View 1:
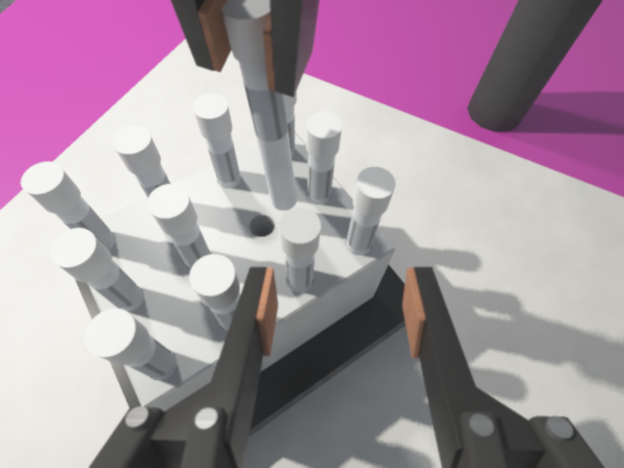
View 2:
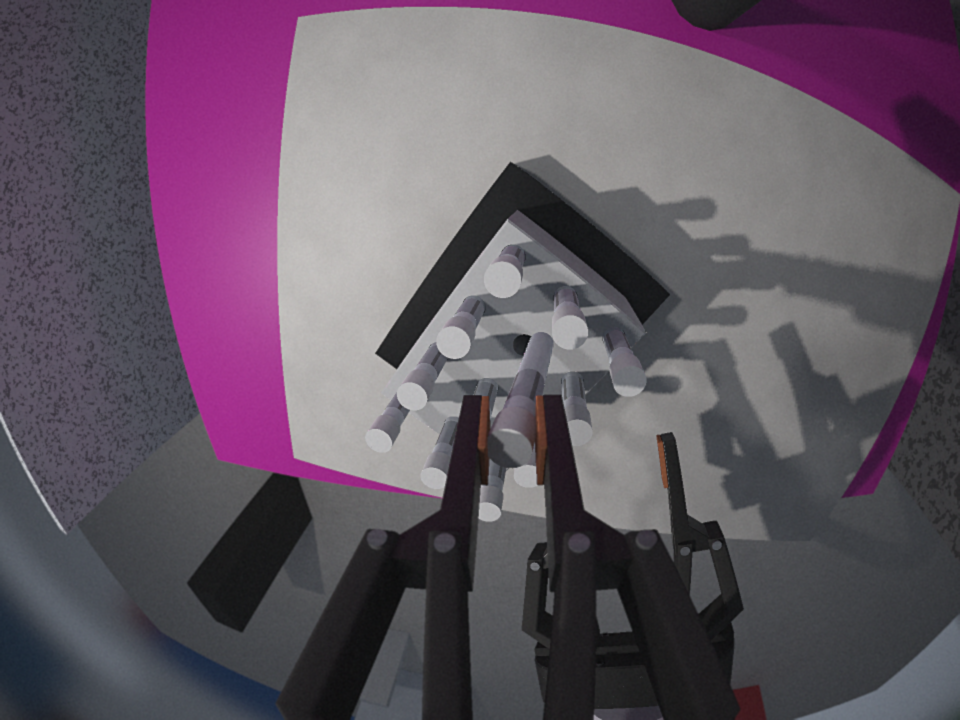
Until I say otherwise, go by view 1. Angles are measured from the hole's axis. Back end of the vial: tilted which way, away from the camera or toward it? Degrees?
Away from the camera, 3°

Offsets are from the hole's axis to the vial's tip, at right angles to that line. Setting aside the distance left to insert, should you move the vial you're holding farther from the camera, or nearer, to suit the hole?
Nearer

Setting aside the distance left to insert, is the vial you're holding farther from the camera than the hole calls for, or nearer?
Farther

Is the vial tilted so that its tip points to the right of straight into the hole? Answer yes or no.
yes

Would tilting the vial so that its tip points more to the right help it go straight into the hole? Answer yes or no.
no

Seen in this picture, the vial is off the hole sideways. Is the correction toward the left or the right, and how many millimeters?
Toward the left, 11.1 mm
